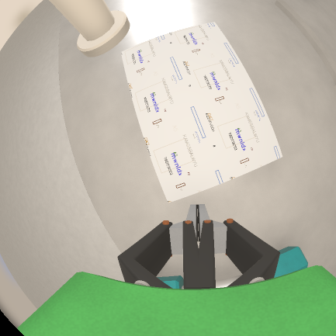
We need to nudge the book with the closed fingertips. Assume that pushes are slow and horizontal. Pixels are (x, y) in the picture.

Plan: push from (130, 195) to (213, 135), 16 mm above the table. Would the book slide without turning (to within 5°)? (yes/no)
no
